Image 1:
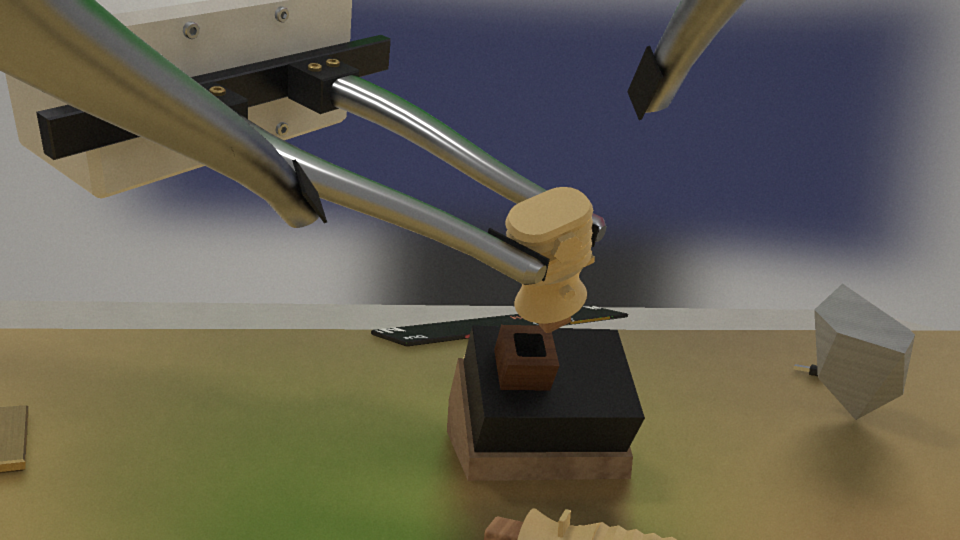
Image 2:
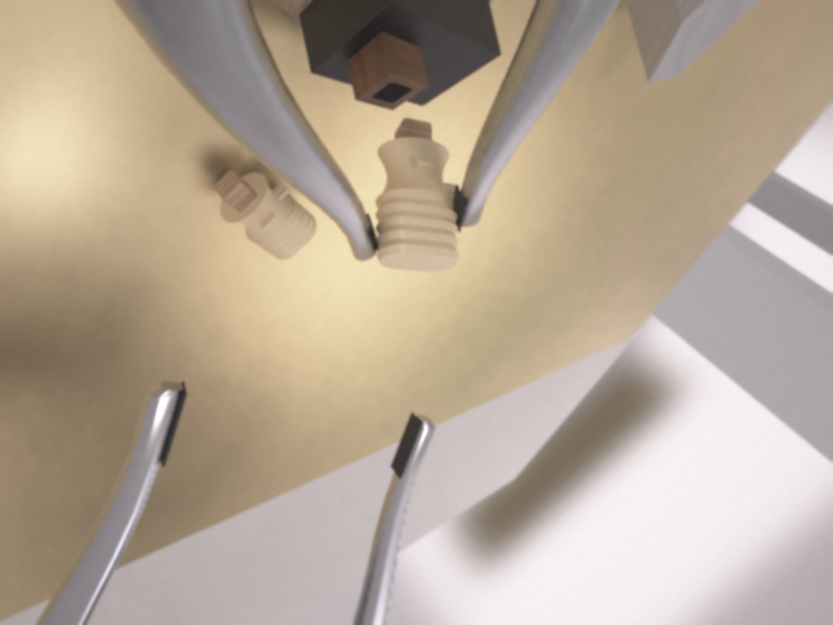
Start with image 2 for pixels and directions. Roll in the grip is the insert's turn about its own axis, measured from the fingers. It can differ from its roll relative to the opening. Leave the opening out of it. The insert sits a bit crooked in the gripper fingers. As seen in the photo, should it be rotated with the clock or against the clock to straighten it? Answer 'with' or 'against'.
against
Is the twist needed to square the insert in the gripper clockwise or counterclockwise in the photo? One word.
counterclockwise
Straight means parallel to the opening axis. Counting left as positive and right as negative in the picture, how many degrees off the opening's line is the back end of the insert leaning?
8.8°
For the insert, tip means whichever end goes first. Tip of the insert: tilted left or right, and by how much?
Right by 8.8°
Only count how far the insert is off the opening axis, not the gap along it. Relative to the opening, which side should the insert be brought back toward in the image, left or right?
Left
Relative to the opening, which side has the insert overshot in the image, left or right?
Right
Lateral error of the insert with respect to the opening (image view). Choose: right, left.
Right
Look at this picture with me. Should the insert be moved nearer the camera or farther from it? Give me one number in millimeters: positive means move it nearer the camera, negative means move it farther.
+2.4 mm
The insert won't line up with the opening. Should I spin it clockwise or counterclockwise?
Spin it 22.9° clockwise.
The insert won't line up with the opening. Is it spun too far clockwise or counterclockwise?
It's spun 22.9° too far counterclockwise.
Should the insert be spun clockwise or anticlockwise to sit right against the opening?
clockwise
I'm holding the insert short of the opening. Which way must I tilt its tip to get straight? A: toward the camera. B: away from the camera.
A
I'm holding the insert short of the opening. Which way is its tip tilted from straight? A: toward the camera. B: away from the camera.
B
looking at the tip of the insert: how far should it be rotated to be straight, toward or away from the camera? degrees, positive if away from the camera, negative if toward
-10.8°
